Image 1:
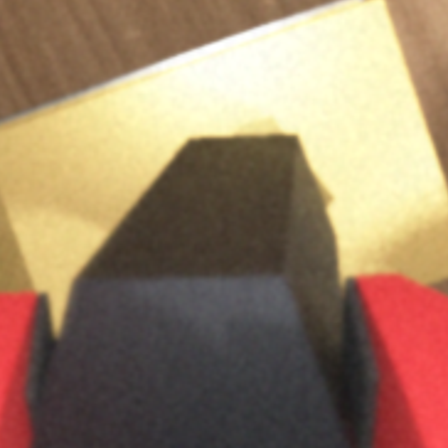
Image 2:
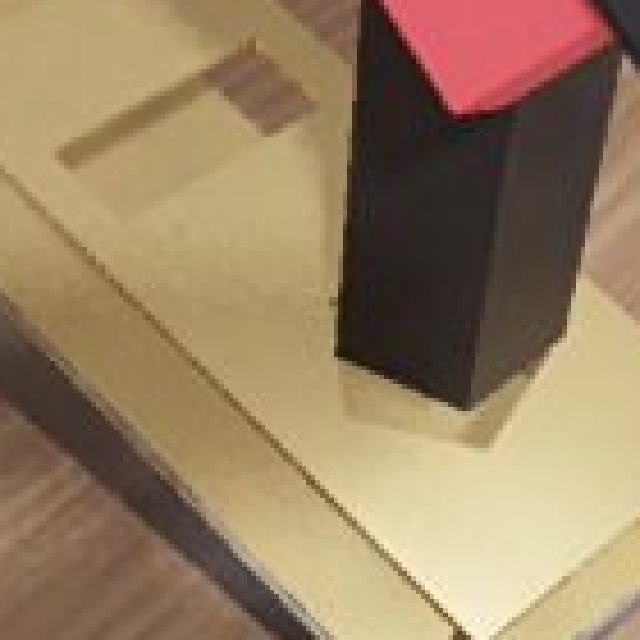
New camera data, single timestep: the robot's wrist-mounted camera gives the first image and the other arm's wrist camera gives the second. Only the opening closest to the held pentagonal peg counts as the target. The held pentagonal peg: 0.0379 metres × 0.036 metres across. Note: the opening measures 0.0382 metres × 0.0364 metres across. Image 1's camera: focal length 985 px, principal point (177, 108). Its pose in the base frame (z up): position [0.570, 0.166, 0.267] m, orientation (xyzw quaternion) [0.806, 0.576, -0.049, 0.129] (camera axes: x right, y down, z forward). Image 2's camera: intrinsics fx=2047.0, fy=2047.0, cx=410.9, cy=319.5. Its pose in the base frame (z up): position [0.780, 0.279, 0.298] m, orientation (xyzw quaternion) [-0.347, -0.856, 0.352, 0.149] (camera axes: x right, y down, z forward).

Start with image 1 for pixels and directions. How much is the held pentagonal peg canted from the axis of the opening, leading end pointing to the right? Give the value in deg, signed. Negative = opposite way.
6
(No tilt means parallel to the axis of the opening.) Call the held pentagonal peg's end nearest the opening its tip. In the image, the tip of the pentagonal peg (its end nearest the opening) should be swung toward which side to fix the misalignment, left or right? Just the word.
left
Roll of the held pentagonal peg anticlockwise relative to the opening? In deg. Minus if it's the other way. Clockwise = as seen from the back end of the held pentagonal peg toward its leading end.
-16
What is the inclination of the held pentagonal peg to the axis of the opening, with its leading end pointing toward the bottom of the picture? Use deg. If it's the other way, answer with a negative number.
-2
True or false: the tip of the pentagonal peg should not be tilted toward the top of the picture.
True
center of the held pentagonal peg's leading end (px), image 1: (246, 208)
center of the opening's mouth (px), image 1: (245, 199)
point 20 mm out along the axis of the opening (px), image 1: (248, 217)
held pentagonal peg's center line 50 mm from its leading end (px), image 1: (226, 276)
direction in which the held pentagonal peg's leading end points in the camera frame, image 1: [0.14, -0.12, 0.98]
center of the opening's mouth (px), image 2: (433, 355)
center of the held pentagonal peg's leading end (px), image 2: (444, 318)
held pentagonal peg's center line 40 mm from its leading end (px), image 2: (467, 141)
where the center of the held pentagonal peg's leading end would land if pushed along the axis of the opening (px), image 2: (433, 355)
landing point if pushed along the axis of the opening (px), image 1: (245, 199)
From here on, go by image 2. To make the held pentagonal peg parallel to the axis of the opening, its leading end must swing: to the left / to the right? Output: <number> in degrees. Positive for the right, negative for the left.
-5
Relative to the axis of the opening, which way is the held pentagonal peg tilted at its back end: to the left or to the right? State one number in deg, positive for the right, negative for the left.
-5
